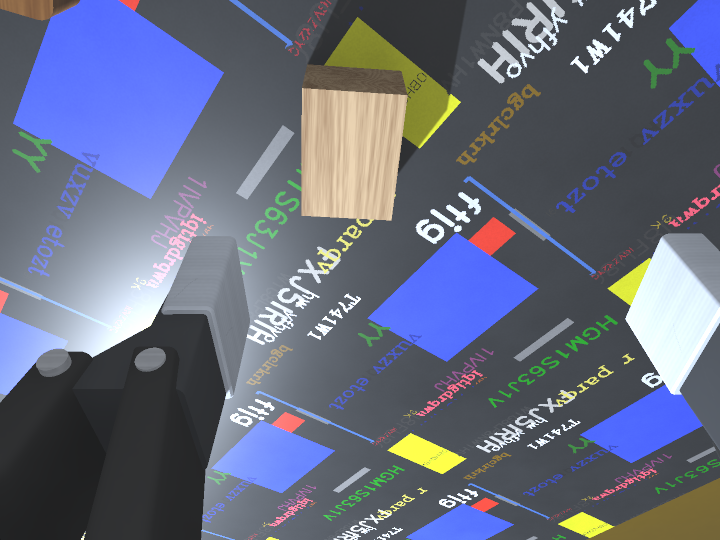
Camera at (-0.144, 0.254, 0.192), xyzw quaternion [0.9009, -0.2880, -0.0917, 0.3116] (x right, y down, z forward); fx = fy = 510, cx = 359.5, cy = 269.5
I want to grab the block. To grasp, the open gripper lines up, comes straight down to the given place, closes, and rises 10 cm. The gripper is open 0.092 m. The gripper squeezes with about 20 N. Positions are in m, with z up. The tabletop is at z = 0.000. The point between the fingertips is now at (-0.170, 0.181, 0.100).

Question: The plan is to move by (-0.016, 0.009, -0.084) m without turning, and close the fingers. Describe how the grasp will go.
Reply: It's held firmly, and lifts cleanly.

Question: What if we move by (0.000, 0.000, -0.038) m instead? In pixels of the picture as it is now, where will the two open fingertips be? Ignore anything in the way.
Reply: (265, 198) and (582, 197)

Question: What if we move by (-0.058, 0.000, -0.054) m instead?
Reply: (147, 259) and (408, 258)

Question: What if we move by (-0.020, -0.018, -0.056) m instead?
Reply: (265, 239) and (528, 238)

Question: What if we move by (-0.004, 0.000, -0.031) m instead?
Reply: (252, 217) and (577, 216)

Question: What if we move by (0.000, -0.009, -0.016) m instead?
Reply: (276, 263) and (623, 261)

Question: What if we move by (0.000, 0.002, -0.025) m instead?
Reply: (253, 218) and (597, 216)
